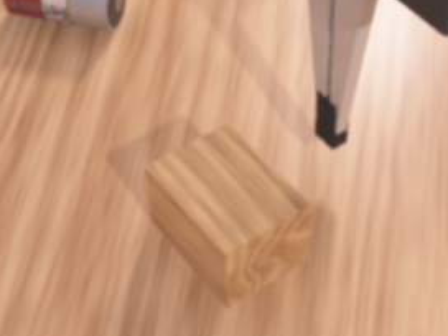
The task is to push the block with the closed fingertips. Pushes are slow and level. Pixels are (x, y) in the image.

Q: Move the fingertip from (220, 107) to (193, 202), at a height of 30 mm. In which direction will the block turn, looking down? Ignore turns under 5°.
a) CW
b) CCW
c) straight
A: b
